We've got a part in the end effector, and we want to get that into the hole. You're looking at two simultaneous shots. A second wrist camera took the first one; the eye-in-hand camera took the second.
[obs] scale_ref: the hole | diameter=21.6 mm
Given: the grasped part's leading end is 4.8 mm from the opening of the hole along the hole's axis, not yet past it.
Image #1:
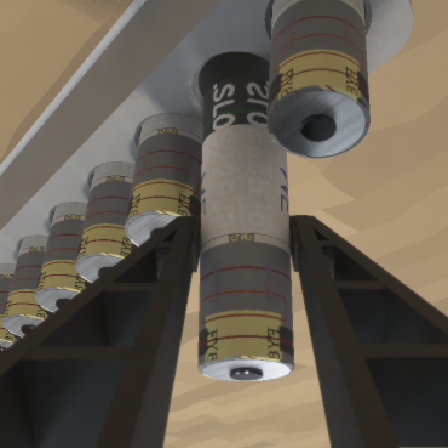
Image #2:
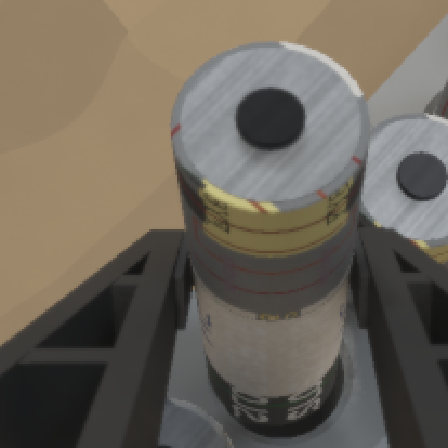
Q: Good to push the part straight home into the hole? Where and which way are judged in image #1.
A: Not yet. Swing the part's back end 4 degrees left and 7 degrees to the near side, pivoting on its tip. Move the part 2 mm left. Then guide it straight in.
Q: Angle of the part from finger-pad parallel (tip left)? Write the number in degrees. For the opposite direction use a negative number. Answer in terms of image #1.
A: 0
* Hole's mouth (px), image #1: (238, 88)
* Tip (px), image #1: (244, 103)
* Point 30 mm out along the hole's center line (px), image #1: (231, 180)
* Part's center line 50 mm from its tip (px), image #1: (245, 285)
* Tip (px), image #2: (272, 365)
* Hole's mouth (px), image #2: (280, 373)
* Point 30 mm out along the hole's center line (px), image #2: (294, 323)
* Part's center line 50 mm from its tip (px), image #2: (271, 215)
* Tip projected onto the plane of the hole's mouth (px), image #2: (270, 372)
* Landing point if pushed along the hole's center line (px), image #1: (245, 89)
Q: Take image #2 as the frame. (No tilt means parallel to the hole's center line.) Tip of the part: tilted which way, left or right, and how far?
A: 3° to the right
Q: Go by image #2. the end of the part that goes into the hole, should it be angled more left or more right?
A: left
